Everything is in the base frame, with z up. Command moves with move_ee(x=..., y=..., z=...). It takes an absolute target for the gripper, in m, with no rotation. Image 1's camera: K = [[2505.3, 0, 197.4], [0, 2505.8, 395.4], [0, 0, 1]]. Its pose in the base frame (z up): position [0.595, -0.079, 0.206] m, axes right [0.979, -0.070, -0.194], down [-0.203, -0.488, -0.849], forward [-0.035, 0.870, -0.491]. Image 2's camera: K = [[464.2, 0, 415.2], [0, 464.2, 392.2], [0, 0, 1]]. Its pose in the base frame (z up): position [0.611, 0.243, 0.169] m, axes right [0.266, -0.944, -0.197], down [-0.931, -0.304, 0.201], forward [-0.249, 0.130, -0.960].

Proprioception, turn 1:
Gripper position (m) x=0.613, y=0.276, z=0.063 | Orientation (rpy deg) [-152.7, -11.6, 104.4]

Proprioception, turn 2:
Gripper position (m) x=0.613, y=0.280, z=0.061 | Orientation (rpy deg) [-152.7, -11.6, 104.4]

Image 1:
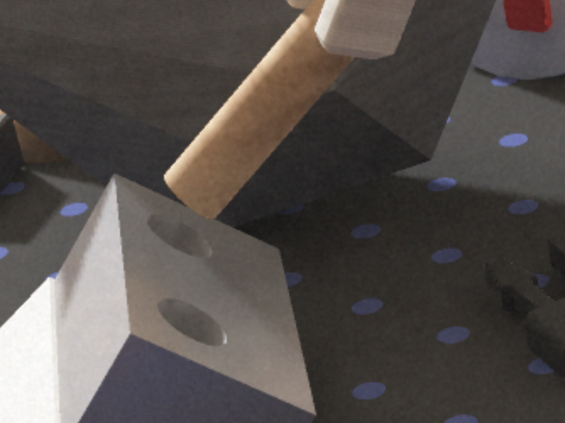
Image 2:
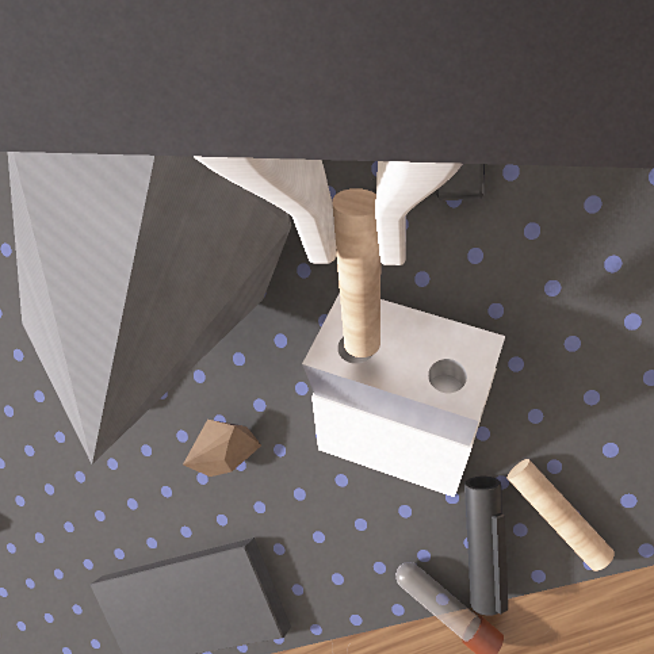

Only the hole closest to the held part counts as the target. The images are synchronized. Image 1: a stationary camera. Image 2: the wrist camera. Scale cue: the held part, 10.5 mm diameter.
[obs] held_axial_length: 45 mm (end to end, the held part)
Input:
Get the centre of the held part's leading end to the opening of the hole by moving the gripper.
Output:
move_ee(x=0.610, y=0.284, z=0.053)
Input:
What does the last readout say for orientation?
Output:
[-152.7, -11.6, 104.4]
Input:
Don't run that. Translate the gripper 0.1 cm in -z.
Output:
move_ee(x=0.613, y=0.280, z=0.060)
